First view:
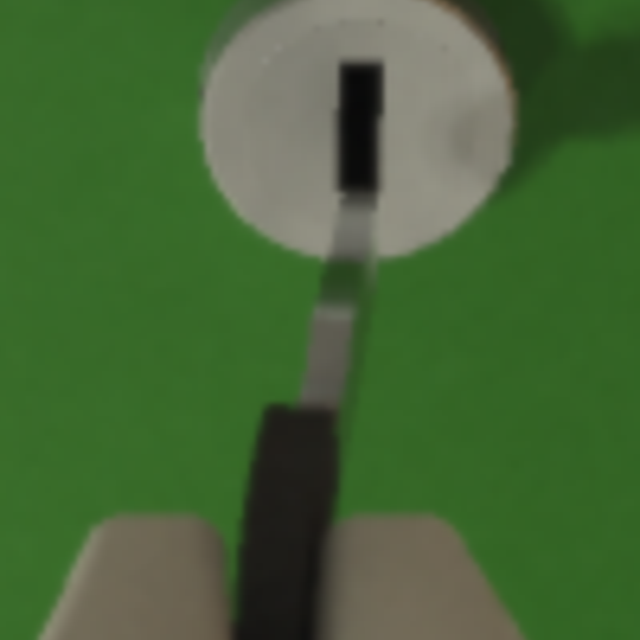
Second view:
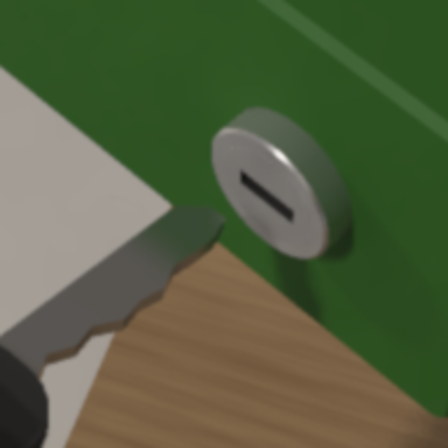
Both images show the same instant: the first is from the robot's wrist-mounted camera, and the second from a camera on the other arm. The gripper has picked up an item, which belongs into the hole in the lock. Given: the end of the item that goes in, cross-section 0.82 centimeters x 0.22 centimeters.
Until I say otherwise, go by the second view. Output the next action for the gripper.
Tilt the item's rear end 3° toward the bottom of the picture and 8° further from the camera, pivoting on its tip. Shift the item 2.0 mm toward the bottom of the picture and 0.8 mm nearer to the camera. Then push it straight in.
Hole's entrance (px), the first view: [359, 125]
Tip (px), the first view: [363, 208]
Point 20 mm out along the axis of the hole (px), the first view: [382, 292]
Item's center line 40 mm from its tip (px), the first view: [289, 593]
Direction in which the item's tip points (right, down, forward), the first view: [0.15, -0.32, 0.93]
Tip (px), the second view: [216, 218]
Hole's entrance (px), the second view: [266, 196]
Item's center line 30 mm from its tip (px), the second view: [36, 355]
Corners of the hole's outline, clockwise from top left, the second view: [240, 169], [294, 211], [293, 224], [240, 182]
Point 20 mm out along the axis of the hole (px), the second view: [149, 298]
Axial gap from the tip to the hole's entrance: 6.5 mm
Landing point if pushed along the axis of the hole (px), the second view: [254, 185]
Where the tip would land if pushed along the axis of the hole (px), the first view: [356, 156]

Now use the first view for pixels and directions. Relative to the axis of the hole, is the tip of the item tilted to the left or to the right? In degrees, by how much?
Right, 9°

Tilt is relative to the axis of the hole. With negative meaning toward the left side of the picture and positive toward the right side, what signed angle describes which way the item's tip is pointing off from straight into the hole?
+9°
